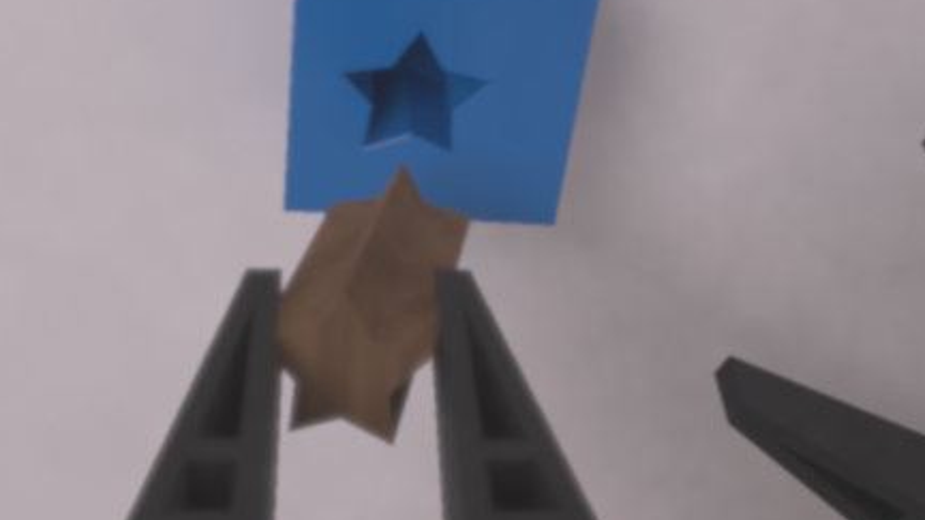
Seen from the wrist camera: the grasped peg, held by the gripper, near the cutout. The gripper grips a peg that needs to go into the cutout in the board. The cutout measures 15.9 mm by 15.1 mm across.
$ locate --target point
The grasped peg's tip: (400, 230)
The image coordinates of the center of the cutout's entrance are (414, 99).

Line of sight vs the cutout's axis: 32°
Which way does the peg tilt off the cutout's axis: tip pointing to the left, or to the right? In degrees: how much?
Right, 10°
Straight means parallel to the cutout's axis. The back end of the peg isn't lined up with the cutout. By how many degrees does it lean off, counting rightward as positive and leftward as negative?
-10°
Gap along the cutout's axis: 13.1 mm
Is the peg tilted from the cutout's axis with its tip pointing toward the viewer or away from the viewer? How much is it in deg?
Away, 15°
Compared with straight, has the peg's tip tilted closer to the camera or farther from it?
Farther from the camera.
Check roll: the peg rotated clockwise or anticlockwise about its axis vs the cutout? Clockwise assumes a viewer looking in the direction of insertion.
Anticlockwise
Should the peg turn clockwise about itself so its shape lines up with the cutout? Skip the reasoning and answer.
Yes
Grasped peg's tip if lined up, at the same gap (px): (419, 168)
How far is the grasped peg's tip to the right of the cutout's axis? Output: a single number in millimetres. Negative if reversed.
-2.4
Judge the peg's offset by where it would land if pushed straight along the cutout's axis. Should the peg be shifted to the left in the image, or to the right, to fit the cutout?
It should be shifted to the right.
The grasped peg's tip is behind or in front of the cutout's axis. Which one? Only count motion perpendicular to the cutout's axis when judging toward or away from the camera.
Behind
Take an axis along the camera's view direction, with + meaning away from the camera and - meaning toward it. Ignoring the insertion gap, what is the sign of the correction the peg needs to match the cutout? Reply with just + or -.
-
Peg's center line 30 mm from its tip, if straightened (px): (412, 443)
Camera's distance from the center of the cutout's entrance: 14.4 cm
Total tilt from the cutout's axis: 18°
